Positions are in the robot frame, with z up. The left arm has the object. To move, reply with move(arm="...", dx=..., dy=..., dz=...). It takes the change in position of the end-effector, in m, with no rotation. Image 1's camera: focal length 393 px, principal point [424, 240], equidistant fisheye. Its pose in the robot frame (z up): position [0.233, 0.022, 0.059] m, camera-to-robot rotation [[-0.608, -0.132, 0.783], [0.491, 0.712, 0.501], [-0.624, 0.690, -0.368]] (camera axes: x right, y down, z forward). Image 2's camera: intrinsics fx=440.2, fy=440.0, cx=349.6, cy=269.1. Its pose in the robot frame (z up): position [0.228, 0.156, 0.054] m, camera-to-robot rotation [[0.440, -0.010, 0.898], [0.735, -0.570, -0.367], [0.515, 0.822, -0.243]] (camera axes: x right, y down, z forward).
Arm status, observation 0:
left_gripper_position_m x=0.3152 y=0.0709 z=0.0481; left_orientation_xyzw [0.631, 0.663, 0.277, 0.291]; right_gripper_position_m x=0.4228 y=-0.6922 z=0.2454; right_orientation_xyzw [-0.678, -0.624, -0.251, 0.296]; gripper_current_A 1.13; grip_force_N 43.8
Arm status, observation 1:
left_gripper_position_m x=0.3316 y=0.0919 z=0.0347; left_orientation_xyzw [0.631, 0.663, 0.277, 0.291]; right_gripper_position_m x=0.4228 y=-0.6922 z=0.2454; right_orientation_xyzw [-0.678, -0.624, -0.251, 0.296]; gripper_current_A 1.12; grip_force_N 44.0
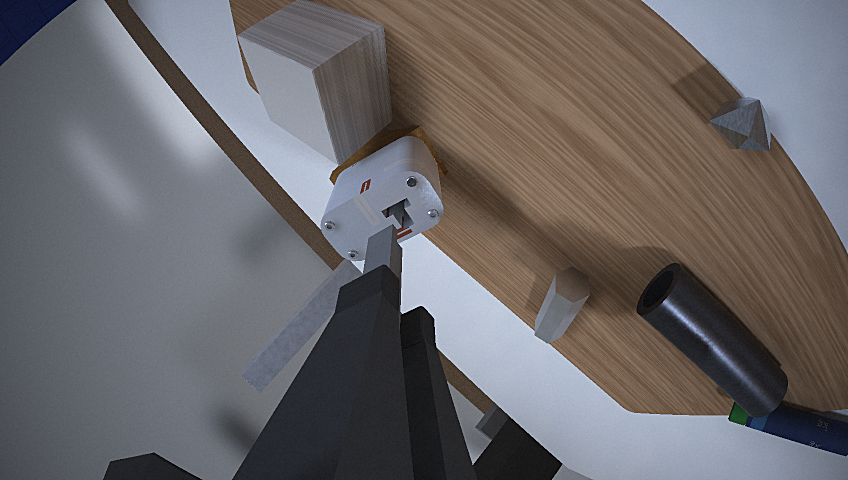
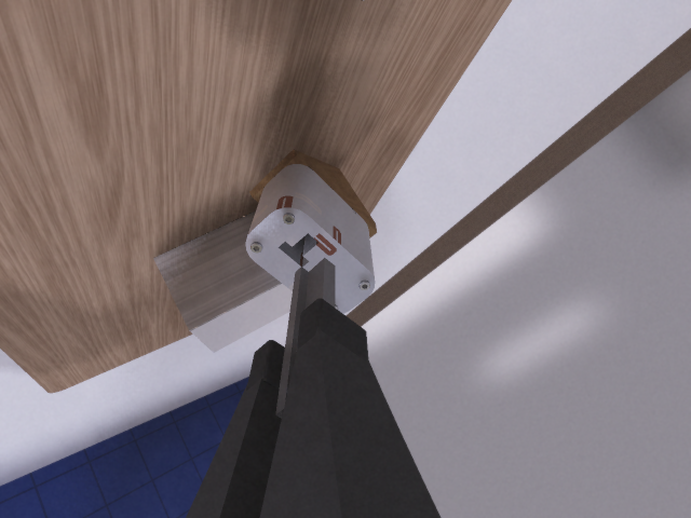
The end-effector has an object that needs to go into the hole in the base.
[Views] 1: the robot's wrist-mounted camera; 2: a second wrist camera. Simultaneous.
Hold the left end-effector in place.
move(arm="left", dx=0.0000, dy=0.0000, dz=0.0000)

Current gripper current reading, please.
1.12 A

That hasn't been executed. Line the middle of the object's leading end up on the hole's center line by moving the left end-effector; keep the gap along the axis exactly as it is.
move(arm="left", dx=-0.0046, dy=-0.0023, dz=-0.0050)
